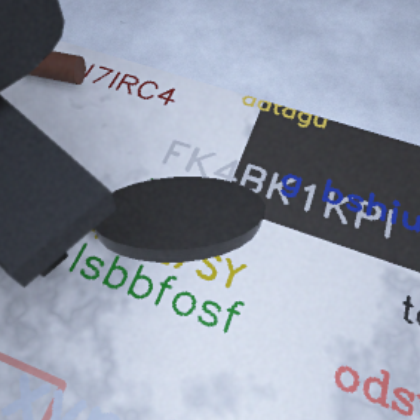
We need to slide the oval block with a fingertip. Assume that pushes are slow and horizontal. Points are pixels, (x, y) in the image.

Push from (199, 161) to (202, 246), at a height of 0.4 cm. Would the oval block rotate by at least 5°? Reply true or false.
true
